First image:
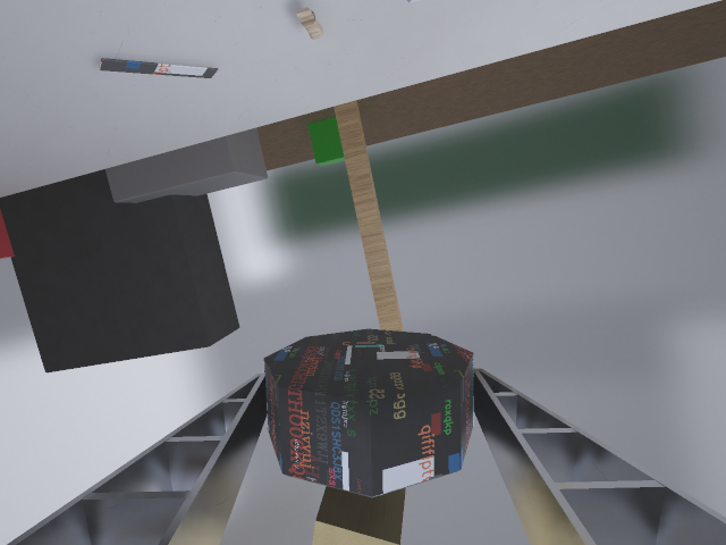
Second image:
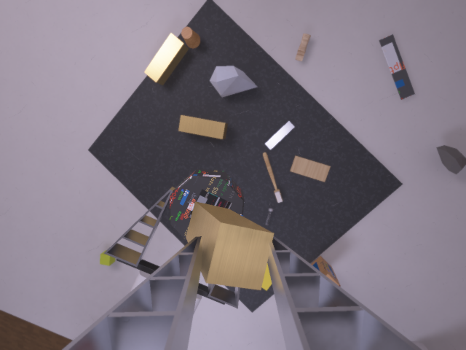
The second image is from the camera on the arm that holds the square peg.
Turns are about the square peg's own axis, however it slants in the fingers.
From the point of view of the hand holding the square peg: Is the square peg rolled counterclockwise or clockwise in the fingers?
clockwise
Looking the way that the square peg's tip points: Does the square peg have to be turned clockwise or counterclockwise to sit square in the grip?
counterclockwise
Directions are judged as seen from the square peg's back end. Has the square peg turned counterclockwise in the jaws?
no
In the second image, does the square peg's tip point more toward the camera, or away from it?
away
